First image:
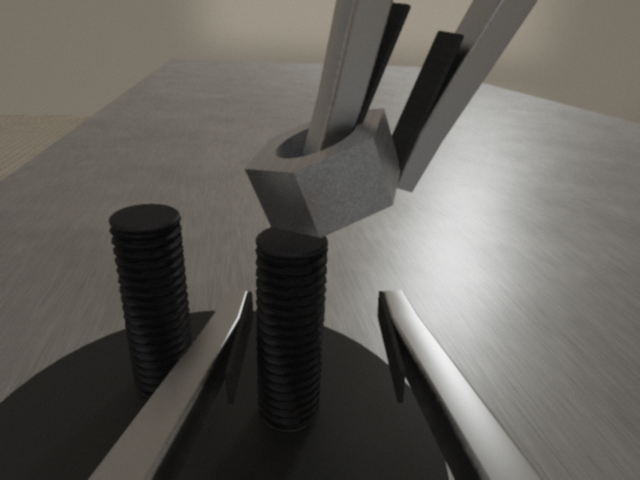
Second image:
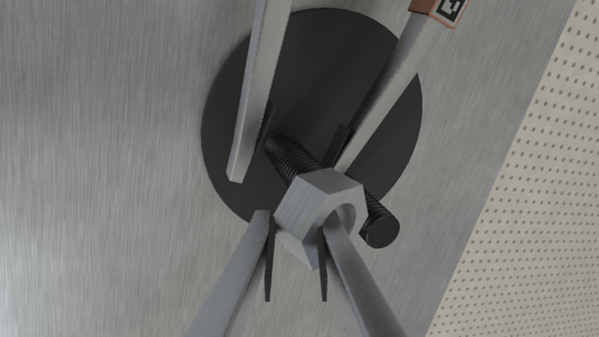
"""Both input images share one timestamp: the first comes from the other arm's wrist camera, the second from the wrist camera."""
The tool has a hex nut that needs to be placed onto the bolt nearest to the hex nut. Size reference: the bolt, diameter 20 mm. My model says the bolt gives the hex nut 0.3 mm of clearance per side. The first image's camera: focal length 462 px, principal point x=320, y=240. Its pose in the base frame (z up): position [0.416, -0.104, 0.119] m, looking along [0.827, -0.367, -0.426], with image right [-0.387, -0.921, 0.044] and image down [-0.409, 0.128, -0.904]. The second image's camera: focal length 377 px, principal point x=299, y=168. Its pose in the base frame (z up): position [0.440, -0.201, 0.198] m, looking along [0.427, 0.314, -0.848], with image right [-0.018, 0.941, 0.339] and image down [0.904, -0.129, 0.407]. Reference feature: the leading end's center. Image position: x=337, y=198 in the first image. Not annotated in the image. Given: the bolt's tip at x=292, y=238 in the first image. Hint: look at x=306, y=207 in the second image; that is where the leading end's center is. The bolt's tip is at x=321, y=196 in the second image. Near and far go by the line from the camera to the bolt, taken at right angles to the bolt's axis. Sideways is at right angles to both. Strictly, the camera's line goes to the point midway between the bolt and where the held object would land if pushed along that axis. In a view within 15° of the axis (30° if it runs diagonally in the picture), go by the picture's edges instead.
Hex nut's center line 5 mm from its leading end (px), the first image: x=330, y=181
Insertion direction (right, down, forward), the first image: [-0.04, 0.90, 0.43]
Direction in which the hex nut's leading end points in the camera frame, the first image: [0.33, 0.81, 0.48]
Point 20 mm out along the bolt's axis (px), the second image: x=341, y=220
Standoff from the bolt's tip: 10.9 mm
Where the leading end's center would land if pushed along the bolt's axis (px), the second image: x=297, y=194
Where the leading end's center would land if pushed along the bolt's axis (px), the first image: x=334, y=237
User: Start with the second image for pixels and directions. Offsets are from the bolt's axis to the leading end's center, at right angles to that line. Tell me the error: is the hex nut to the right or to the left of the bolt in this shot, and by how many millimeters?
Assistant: To the left, 7.6 millimeters
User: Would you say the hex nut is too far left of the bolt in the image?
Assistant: Yes
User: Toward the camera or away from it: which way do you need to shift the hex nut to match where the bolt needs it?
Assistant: Away
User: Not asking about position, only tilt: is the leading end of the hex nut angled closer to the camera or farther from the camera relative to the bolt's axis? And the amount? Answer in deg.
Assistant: Closer, 16 degrees
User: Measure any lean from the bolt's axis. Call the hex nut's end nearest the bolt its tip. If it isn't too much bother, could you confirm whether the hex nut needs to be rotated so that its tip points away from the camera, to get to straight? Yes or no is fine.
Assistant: Yes
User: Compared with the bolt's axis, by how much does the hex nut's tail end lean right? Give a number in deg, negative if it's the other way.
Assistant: 16
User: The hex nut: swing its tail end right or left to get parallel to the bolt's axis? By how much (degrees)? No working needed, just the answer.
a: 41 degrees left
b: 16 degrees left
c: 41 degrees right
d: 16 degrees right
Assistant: b
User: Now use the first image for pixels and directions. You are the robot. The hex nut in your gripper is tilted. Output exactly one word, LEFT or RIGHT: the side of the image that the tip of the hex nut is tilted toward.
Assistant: RIGHT
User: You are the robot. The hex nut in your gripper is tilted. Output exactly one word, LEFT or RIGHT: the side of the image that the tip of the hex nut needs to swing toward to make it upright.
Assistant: LEFT
